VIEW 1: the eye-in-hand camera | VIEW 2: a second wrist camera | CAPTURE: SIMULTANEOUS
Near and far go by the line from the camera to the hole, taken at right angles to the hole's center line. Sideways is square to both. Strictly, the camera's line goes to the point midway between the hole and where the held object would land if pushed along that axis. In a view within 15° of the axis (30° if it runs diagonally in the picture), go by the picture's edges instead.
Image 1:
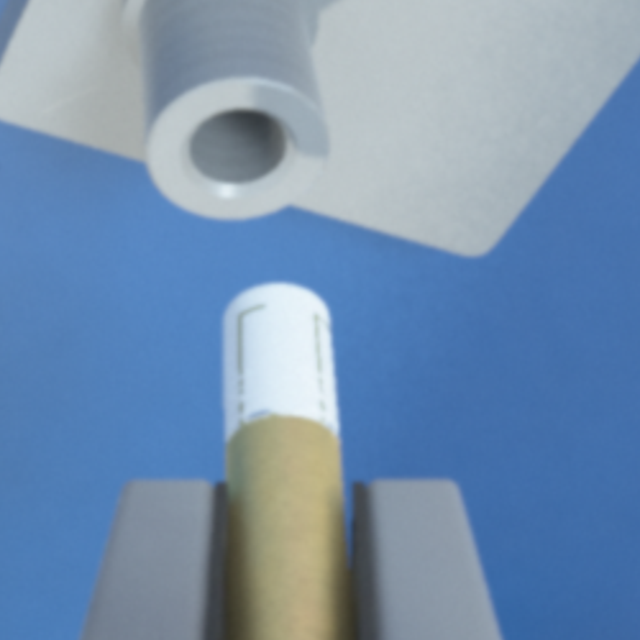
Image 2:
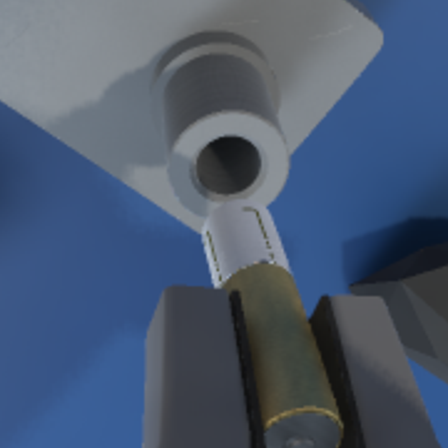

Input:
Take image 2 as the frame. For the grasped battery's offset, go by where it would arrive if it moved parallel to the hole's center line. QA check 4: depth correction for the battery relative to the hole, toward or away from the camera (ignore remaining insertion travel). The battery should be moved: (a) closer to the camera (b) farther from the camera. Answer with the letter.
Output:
b
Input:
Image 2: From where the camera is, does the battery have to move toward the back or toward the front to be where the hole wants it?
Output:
back
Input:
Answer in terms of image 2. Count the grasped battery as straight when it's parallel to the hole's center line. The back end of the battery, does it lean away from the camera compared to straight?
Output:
Yes
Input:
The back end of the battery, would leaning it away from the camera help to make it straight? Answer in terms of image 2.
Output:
No
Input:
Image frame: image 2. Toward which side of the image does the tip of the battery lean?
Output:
Left
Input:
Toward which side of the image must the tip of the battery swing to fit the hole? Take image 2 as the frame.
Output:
Right
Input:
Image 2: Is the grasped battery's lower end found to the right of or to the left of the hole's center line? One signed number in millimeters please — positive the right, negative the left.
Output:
-0.6
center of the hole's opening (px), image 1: x=239, y=153
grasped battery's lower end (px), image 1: x=276, y=317
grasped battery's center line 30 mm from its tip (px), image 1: x=288, y=583
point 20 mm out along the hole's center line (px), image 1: x=256, y=281
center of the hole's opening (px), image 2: x=229, y=168
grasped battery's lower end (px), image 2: x=237, y=228
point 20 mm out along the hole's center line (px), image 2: x=241, y=233
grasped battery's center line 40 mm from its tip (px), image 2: x=291, y=420
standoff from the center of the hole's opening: 22.9 mm
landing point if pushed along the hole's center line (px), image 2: x=223, y=154
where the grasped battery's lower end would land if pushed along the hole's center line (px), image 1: x=253, y=168
